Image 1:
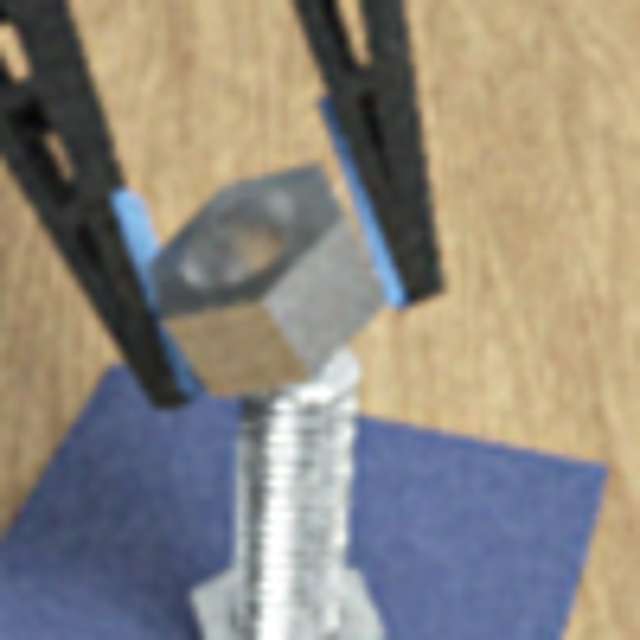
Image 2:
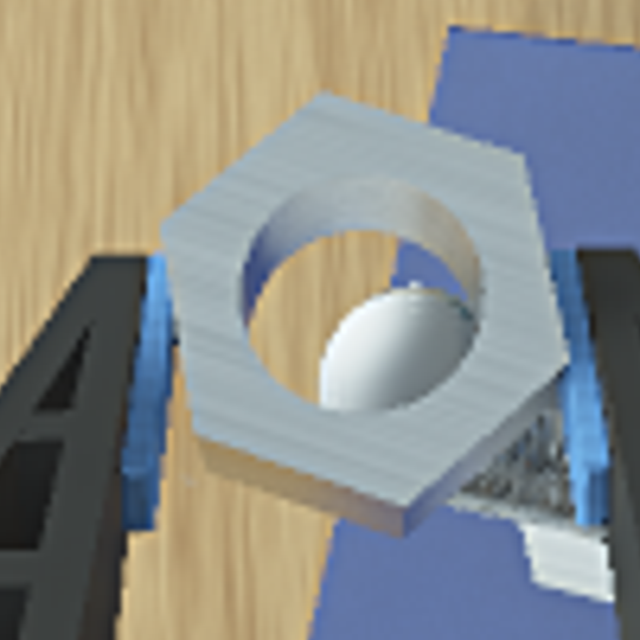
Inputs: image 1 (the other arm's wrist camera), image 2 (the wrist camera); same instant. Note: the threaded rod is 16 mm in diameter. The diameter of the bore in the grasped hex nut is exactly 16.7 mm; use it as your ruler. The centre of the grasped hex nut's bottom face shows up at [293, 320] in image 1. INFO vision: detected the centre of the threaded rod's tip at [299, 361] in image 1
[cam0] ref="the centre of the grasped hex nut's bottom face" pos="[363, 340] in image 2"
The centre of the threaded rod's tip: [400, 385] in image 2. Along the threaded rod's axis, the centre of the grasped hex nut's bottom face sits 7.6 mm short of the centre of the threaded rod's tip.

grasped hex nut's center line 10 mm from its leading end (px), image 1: [256, 261]
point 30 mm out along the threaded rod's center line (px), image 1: [309, 153]
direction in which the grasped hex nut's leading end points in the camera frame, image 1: [0.44, 0.60, 0.67]
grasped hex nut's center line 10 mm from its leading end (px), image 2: [362, 305]
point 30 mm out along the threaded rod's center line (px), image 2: [178, 317]
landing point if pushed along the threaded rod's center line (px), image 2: [413, 356]
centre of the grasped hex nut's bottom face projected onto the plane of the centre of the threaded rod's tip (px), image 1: [290, 370]
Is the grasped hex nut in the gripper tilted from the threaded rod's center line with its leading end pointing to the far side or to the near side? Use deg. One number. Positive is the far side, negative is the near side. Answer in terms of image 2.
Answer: 27
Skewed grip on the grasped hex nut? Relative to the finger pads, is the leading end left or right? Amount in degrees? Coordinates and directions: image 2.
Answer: 0°
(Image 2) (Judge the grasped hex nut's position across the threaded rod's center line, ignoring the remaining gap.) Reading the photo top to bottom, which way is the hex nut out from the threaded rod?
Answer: Toward the top
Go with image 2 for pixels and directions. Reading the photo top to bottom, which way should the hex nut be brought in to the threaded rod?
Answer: Toward the bottom
